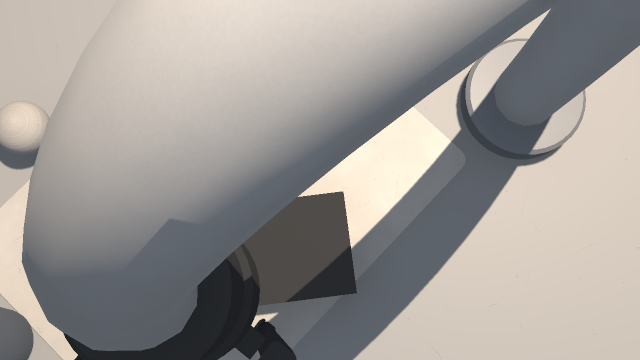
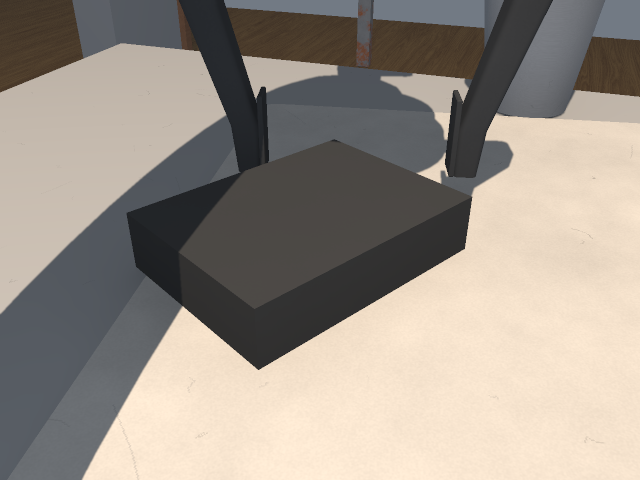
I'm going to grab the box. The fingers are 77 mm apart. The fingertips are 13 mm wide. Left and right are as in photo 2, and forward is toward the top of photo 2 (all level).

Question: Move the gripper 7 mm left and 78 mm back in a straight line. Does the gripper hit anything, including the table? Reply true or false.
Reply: true
